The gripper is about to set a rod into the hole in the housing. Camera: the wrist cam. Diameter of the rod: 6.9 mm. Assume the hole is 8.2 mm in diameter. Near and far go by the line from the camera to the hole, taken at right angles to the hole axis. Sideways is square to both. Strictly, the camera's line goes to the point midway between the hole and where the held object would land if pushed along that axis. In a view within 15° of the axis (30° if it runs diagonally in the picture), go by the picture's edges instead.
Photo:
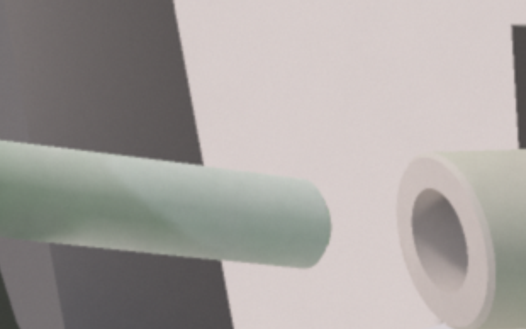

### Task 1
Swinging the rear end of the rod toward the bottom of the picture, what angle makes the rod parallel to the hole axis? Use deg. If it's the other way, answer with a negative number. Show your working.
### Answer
Tip at (310, 224)
20 mm back along its center line: (82, 197)
If it were straight, that would be at (64, 232)
The difference has a component of 33.1 px toward the top of the picture
At about 13.57 px/mm, that's 33.1 / 13.57 = 2.4 mm
Its rear end leans asin(2.4 / 20) = 7° that way, so its tip points toward the bottom of the picture
Answer: 7
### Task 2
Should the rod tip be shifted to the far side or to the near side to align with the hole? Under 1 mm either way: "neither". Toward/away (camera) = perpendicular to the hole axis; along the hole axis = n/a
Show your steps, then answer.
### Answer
Tip at (310, 224), hole at (438, 240)
Gap along the axis ≈ 11.7 mm
Pushed straight in, it lands at (451, 218)
Its miss has a component of 17.5 px to the near side
Scale that way ≈ 6.49 px/mm
Offset = 17.5 / 6.49 = 2.7 mm
Answer: Far side
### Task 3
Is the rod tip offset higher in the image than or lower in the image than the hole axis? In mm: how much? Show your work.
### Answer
Tip at (310, 224), hole at (438, 240)
Gap along the axis ≈ 11.7 mm
Pushed straight in, it lands at (451, 218)
Its miss has a component of 20.9 px toward the top of the picture
Scale that way ≈ 13.19 px/mm
Offset = 20.9 / 13.19 = 1.6 mm
Answer: 1.6 mm higher
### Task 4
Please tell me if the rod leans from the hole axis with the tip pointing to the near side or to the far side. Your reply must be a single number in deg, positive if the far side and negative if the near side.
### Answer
13
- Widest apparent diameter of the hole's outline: 108 px
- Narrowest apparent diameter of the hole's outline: 51 px
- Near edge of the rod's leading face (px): (331, 223)
